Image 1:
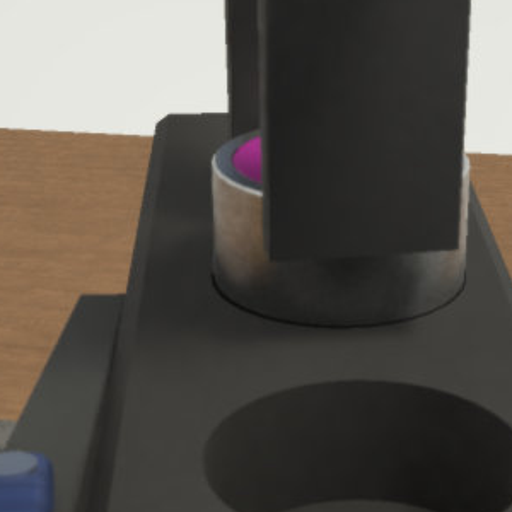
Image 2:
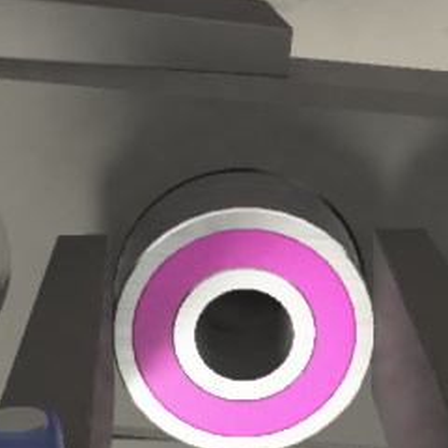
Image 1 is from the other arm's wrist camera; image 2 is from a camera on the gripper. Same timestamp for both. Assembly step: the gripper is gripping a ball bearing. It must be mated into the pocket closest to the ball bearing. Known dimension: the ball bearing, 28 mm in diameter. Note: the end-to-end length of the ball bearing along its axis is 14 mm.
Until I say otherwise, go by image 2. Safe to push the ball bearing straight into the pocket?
Yes. It's lined up and straight, so guide it straight in.
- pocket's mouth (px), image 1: [338, 273]
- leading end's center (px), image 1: [339, 272]
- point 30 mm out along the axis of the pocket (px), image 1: [339, 10]
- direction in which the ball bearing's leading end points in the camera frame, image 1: [0.00, 0.91, 0.41]
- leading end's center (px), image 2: [238, 290]
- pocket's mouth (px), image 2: [240, 289]
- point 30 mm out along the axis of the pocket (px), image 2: [254, 396]
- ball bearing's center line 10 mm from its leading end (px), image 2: [242, 322]
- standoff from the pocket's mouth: 0.2 mm
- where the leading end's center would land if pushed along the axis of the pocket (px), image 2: [238, 289]
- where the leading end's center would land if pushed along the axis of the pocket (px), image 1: [339, 274]
